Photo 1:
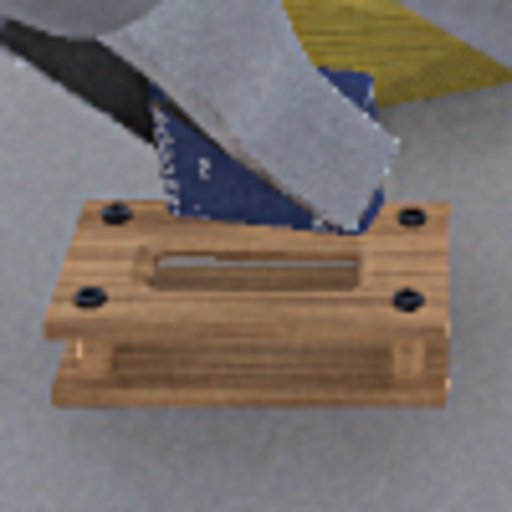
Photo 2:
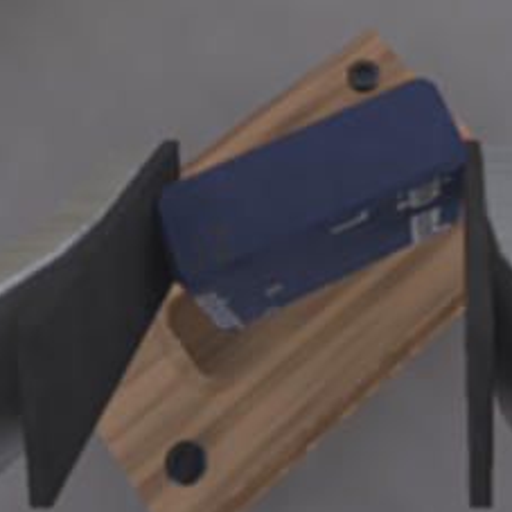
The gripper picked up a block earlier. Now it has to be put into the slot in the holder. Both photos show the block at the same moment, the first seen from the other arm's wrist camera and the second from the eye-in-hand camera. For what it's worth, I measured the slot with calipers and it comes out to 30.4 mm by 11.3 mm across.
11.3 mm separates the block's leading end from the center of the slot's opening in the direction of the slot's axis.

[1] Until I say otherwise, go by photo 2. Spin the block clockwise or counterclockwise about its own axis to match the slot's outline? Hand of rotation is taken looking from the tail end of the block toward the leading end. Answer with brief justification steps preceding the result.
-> Across its leading end, its midline runs from (211, 290) to (442, 182)
Matched to the slot, that would run from (228, 321) to (424, 155)
So it's rolled about 16° clockwise
So: counterclockwise
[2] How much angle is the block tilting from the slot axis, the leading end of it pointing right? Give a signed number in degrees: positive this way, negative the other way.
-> 2
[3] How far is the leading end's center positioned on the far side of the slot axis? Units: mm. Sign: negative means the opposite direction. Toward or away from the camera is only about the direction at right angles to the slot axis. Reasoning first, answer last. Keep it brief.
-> Photo 2: leading end at (330, 234), slot at (288, 259)
Photo 1: leading end at (276, 210), slot at (254, 263)
Let g be the gap along the axis, d the offset away from photo 2's camera, and s the offset to the right in photo 2
s ≈ 5.4 mm
In photo 2 it looks 0.9 mm out along the axis: 0.31 g + 0.95 d - 0.06 s = 0.9
In photo 1 it looks 7.2 mm out along the axis: 0.86 g + 0.44 d - 0.26 s = 7.2
Solving: g = 11.2 mm, d = -2.4 mm
So: -2.4
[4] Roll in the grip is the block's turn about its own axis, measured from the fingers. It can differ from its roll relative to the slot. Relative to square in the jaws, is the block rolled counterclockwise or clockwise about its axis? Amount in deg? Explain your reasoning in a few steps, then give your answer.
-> Across its leading end, its midline runs from (211, 290) to (442, 182)
Square in the fingers, that would run from (206, 234) to (455, 235)
So it's rolled about 26° counterclockwise
So: 26 degrees counterclockwise
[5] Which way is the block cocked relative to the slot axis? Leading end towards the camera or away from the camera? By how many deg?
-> 3 degrees away
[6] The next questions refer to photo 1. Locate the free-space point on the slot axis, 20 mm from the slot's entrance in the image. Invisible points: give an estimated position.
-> (247, 140)
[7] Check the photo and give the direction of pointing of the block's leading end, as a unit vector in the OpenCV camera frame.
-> [0.00, 0.84, 0.54]
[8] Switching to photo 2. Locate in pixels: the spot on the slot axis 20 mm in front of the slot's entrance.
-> (270, 200)
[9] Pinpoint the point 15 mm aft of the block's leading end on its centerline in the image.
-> (317, 193)
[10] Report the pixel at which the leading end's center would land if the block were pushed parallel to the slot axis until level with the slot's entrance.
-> (336, 265)
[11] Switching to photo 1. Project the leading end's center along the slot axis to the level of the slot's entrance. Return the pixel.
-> (279, 279)
